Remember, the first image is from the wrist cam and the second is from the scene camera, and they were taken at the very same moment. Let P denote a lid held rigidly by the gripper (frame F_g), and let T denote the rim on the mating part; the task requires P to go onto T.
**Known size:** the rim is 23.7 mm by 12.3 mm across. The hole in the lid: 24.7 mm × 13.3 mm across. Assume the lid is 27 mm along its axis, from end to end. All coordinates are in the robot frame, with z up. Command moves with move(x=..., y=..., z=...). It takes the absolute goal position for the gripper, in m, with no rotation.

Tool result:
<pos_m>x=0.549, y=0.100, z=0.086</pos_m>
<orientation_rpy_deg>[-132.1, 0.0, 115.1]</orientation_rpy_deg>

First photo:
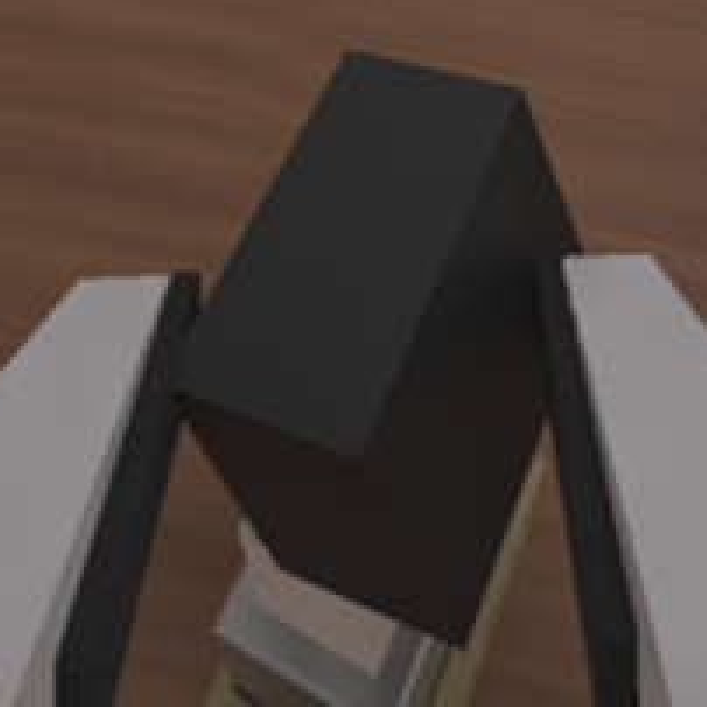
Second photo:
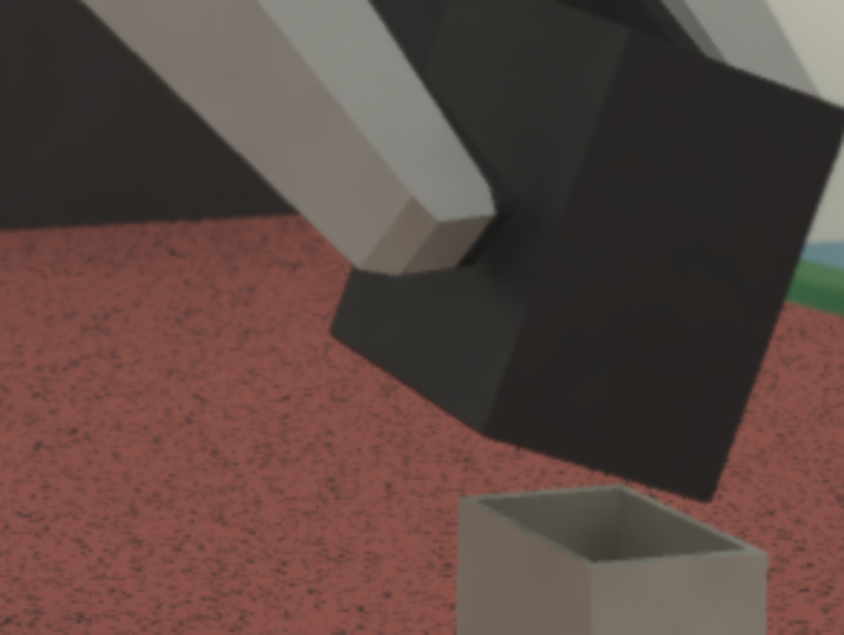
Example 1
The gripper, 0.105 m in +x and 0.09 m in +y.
move(x=0.654, y=0.190, z=0.086)
